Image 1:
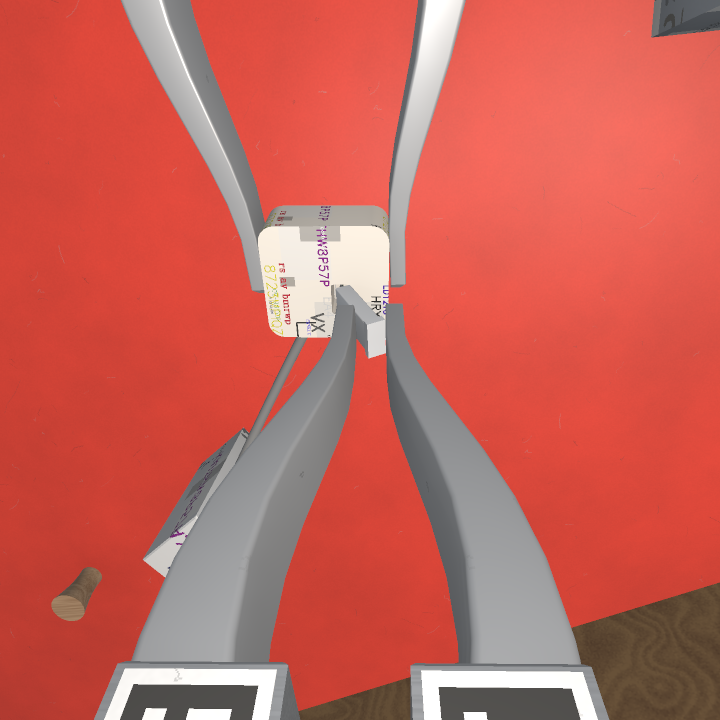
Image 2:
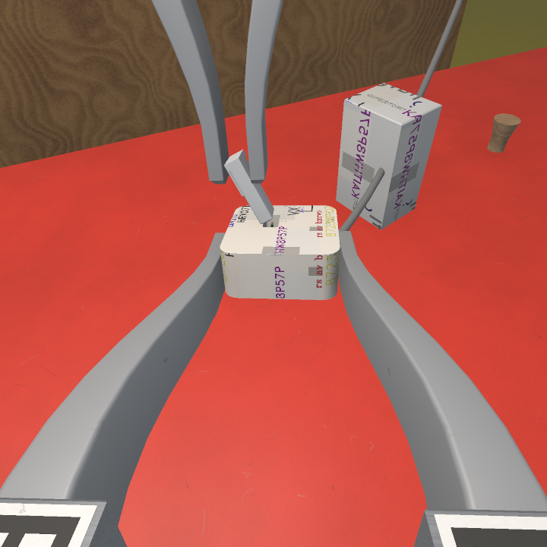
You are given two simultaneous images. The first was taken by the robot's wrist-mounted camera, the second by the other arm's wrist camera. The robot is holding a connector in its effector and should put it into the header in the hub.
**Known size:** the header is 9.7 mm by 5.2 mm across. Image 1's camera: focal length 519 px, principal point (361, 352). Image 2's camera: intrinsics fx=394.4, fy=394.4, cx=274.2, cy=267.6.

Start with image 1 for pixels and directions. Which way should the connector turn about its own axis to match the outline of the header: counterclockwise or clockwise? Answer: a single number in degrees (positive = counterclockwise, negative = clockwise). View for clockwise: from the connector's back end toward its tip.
-2

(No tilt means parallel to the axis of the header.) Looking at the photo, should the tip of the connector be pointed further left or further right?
It should be pointed further right.

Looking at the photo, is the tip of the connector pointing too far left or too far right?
It's pointing too far left.

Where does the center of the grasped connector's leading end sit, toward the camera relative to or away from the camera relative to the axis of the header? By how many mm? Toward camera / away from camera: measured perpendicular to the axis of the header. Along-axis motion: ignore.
Toward, 1 mm

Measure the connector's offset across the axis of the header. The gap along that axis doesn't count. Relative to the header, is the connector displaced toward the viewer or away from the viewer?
Toward the viewer
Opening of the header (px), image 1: (340, 299)
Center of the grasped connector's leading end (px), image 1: (343, 299)
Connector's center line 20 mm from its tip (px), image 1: (373, 335)
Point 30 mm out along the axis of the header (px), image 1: (332, 360)
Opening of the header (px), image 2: (271, 220)
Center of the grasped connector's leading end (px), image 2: (267, 216)
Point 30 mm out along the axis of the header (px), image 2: (267, 128)
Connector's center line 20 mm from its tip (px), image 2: (237, 162)
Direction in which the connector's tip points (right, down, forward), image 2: [0.47, 0.78, 0.42]
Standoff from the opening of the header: 2 mm
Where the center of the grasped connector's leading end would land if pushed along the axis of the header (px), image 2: (268, 222)
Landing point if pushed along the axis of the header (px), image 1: (343, 296)

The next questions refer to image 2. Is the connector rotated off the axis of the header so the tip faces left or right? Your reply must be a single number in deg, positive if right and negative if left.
26

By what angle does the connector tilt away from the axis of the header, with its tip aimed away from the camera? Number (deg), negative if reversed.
-4
